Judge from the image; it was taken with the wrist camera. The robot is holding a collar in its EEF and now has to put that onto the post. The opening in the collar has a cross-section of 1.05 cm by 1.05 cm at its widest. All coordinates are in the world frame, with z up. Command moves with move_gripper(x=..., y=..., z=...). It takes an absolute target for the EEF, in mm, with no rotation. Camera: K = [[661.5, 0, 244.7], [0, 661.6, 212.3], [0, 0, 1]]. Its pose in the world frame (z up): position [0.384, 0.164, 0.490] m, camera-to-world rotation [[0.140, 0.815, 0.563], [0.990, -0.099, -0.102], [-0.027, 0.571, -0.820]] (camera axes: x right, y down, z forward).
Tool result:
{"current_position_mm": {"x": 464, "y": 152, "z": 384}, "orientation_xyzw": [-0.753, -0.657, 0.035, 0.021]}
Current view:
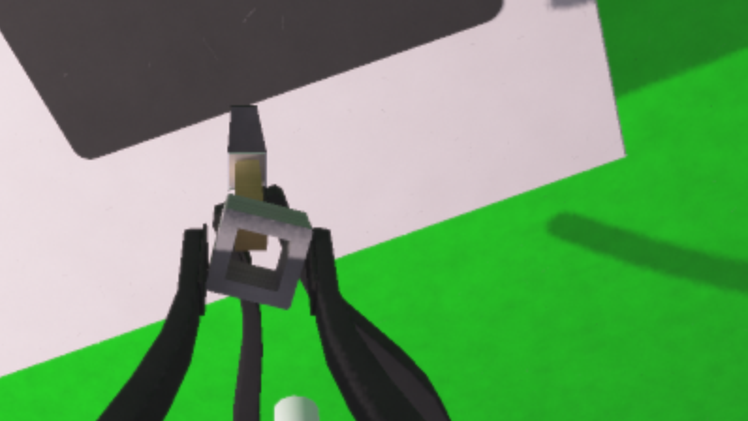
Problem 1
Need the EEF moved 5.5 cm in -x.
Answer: move_gripper(x=409, y=152, z=384)
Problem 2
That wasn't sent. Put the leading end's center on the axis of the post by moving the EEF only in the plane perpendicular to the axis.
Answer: move_gripper(x=463, y=151, z=384)
